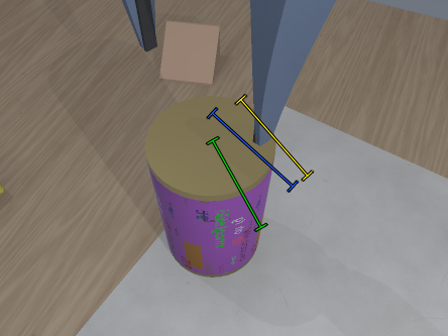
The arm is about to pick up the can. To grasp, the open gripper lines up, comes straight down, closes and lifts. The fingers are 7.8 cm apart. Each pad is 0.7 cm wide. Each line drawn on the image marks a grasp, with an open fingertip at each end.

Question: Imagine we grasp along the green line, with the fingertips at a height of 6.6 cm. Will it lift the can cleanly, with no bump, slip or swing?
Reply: Yes
